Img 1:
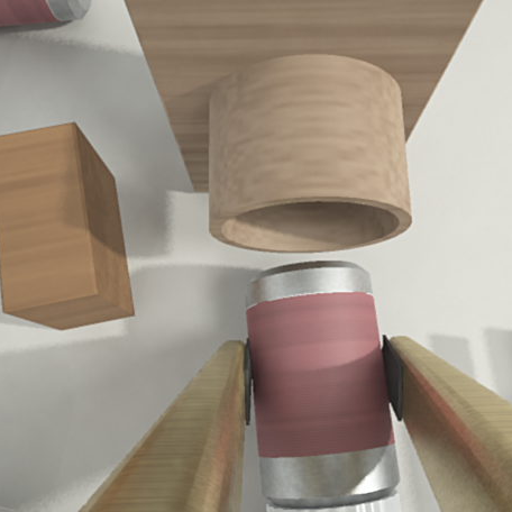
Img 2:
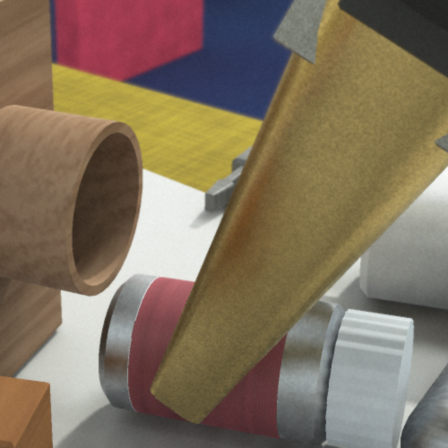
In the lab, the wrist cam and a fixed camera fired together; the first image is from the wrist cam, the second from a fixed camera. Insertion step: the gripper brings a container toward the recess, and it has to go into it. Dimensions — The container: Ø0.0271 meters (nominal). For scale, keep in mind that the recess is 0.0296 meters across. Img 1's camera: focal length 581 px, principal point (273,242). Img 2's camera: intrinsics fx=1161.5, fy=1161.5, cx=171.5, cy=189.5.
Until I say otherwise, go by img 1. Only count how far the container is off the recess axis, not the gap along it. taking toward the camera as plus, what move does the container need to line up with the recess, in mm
+29 mm
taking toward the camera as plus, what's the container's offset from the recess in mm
-29 mm
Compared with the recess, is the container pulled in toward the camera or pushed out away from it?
Pushed out
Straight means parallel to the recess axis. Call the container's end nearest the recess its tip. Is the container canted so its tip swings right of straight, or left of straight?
Left
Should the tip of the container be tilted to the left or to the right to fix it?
The tip should be tilted to the right.
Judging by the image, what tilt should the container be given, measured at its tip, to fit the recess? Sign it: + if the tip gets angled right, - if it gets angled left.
4°
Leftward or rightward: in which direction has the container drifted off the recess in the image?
Leftward
